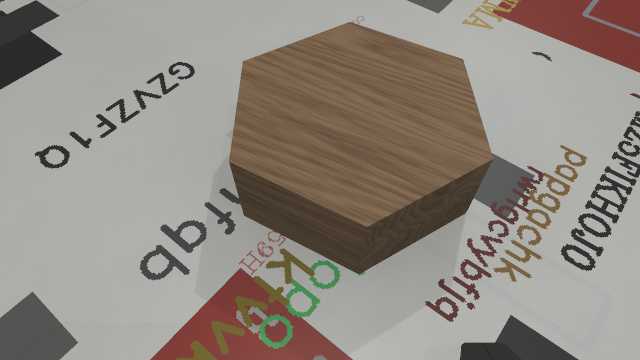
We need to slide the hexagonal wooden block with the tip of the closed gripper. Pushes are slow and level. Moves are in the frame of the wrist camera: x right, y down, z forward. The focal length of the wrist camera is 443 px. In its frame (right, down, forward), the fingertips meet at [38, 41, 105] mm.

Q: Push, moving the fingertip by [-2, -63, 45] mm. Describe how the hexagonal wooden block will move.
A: It slides, and turns counterclockwise by about 40° (seen from above).

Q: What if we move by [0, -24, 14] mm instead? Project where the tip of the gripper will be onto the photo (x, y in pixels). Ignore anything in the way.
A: [461, 243]
